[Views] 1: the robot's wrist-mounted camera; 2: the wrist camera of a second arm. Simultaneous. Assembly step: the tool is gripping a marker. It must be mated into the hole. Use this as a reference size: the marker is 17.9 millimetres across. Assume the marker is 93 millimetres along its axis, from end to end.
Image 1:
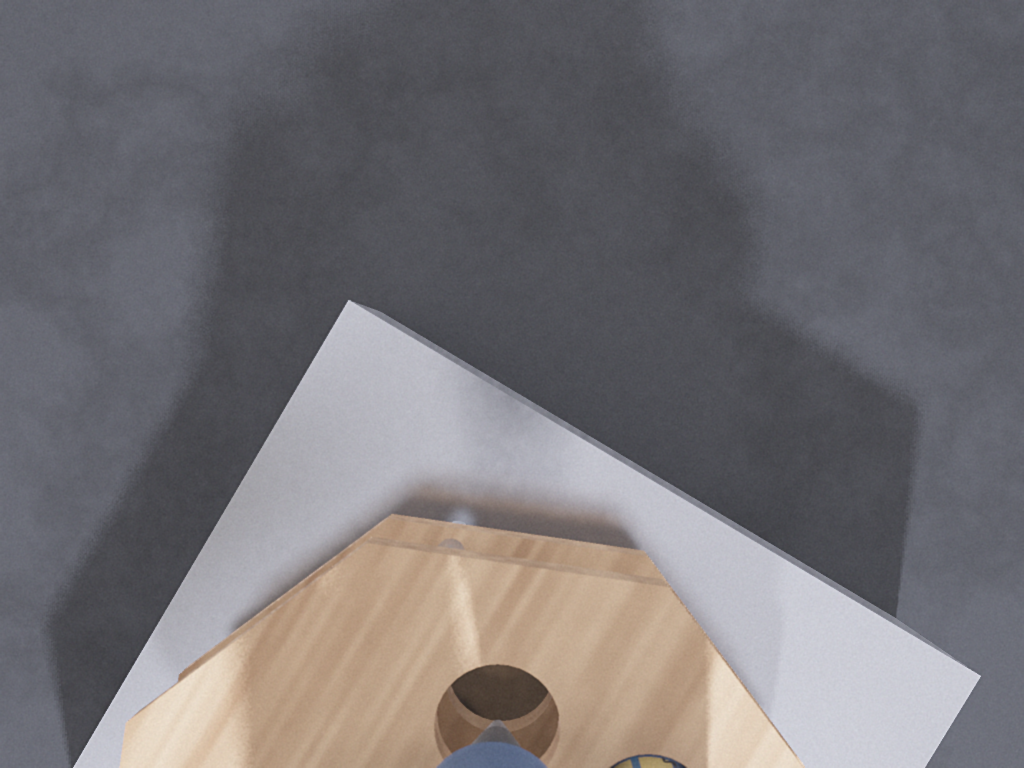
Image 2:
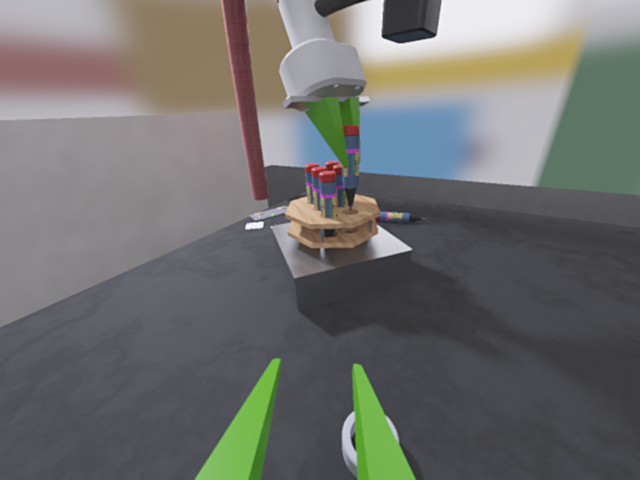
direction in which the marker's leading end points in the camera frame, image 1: [0.01, -0.02, 1.00]
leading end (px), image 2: (350, 210)
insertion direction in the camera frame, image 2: [0.04, 0.89, 0.45]
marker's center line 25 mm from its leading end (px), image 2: (350, 190)
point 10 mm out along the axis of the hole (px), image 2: (350, 203)
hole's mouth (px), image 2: (350, 211)
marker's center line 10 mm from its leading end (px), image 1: (495, 751)
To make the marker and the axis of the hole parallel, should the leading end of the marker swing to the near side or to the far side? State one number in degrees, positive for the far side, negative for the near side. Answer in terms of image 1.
0.0
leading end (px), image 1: (497, 725)
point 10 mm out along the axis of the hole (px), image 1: (495, 752)
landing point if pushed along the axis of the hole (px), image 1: (497, 722)
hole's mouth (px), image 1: (497, 727)
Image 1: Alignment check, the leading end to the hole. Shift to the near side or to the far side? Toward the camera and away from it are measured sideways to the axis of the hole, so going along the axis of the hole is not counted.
far side
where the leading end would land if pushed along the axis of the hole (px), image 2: (350, 211)
